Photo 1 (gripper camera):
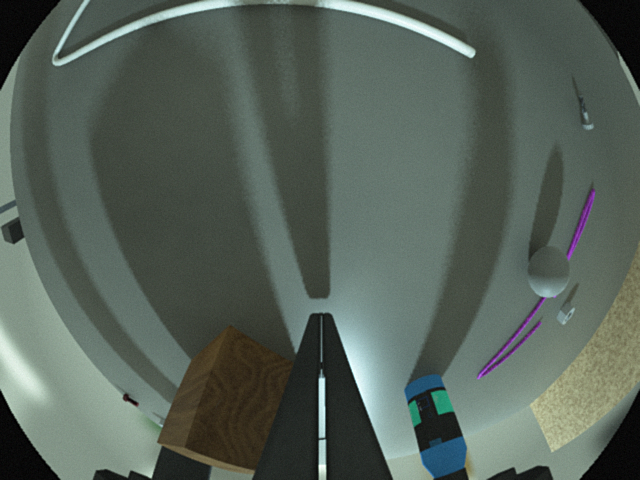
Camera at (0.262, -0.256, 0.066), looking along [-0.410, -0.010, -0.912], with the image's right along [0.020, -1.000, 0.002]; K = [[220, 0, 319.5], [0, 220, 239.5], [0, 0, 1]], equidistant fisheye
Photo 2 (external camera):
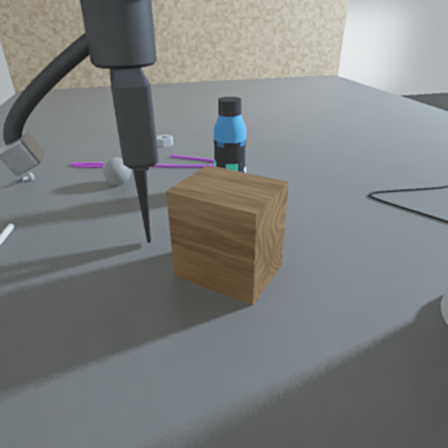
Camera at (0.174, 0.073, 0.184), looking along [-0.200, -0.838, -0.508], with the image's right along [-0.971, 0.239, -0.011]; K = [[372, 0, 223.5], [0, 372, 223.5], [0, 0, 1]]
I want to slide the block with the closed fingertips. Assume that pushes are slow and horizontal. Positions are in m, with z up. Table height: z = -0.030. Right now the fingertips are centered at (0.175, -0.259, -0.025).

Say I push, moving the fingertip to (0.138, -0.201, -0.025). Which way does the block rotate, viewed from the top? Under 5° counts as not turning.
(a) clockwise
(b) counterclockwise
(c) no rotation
b
